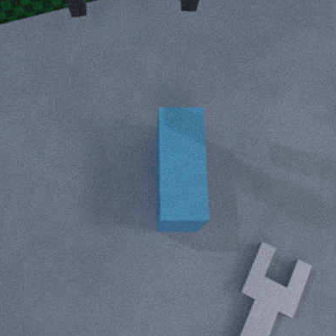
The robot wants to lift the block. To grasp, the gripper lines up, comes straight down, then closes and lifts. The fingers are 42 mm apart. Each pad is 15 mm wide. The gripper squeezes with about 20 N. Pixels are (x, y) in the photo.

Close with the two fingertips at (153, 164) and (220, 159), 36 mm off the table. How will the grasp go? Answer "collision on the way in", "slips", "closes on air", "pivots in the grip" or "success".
success
